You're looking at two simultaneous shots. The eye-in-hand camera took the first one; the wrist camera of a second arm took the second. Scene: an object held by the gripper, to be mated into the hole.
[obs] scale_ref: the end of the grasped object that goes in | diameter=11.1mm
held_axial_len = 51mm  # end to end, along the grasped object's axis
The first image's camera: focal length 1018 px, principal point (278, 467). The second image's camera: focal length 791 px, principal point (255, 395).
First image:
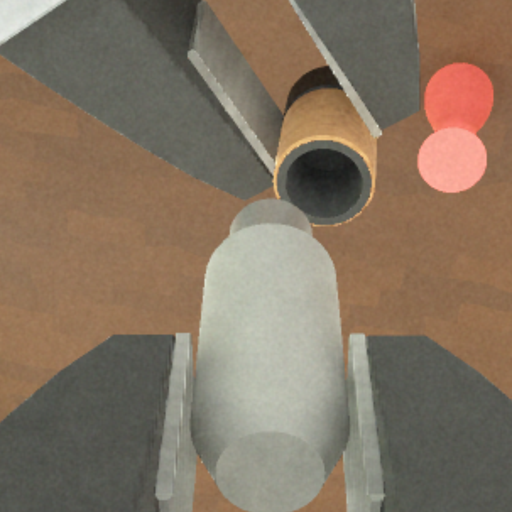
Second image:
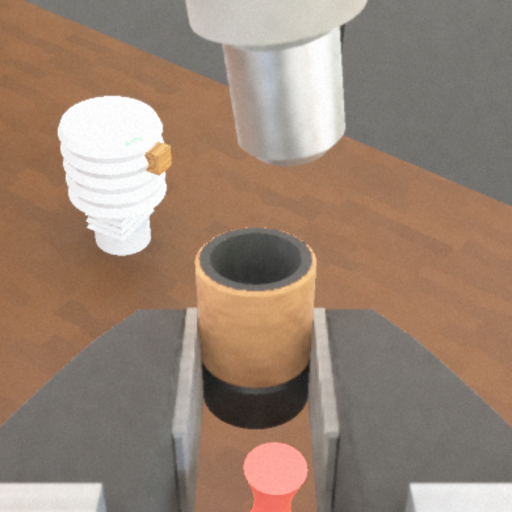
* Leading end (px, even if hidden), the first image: (270, 231)
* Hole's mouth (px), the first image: (323, 184)
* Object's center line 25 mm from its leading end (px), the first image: (270, 331)
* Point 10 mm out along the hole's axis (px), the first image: (319, 221)
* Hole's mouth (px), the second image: (255, 258)
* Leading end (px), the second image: (292, 146)
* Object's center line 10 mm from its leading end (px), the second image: (282, 50)
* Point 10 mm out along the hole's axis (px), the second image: (255, 185)
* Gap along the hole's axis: 17 mm
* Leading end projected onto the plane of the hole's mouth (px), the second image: (287, 284)
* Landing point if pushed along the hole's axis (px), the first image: (282, 165)
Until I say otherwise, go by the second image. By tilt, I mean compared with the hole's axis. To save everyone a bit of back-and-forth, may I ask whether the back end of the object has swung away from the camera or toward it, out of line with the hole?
Toward
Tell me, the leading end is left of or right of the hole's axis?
Right
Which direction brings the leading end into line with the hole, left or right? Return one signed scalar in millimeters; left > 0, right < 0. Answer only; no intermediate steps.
4
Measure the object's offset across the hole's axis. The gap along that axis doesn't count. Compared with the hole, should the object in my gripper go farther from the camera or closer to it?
It should go farther from the camera.
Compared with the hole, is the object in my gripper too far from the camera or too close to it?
It's too close to the camera.
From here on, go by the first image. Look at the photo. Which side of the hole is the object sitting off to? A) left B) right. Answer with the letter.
A
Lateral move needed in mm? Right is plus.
6 mm
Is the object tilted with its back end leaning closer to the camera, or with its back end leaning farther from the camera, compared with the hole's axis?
Closer
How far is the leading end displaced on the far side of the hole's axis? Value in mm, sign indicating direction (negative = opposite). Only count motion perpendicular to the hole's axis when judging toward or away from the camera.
-2
